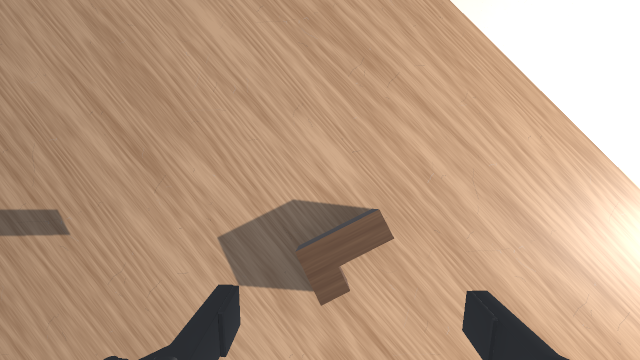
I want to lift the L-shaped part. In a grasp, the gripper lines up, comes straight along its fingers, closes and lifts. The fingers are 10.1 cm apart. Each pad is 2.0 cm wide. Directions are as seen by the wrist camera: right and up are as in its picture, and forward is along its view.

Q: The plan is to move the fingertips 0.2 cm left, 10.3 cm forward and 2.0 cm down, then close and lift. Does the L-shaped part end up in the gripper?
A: Yes.
